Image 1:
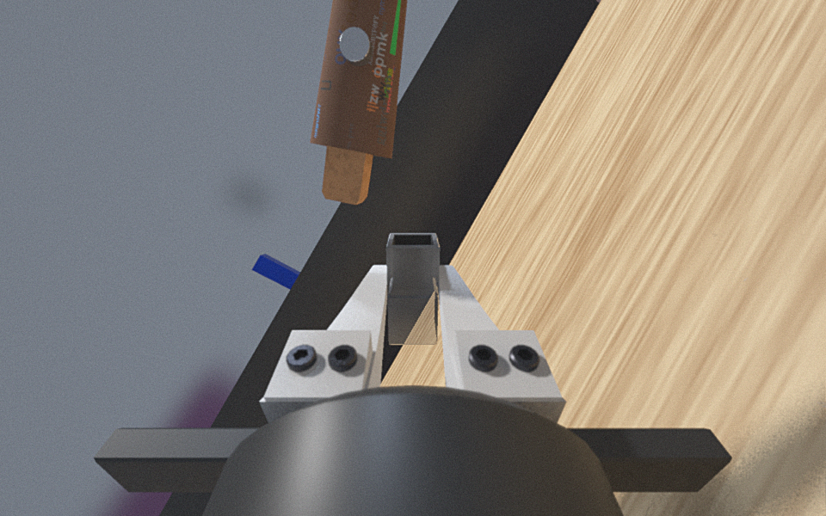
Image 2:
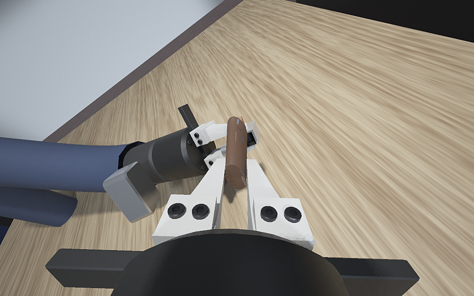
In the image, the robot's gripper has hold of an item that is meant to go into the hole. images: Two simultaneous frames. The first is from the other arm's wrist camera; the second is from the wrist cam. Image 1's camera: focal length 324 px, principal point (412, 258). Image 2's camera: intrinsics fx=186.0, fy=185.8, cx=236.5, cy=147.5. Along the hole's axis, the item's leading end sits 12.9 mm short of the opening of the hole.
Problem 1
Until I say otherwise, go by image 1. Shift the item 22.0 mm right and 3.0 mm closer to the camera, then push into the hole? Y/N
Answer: No. Tilt the item's tail end 11 deg left and 3 deg closer to the camera, pivoting on its tip. Roll it 4 deg counterclockwise, as seen from its tail end. Then make that move, and push it straight in.
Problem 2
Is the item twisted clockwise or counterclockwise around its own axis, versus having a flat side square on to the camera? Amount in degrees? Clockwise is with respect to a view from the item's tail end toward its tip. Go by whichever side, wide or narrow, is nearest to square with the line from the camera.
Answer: 14 deg clockwise
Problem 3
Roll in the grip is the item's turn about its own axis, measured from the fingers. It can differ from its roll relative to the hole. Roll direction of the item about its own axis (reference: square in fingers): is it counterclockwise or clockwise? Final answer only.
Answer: counterclockwise
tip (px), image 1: (344, 200)
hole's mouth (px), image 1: (413, 239)
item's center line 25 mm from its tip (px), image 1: (355, 119)
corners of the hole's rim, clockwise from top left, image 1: (394, 234), (431, 234), (433, 244), (392, 244)
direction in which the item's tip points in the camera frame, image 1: [-0.18, 0.95, 0.26]
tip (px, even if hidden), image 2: (237, 123)
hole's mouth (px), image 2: (247, 140)
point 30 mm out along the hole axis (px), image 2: (244, 152)
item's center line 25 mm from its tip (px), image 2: (237, 135)
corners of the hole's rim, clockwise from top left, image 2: (239, 136), (251, 132), (256, 143), (244, 147)
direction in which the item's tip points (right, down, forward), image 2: [0.02, -0.52, 0.86]
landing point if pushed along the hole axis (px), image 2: (239, 119)
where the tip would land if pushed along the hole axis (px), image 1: (347, 238)
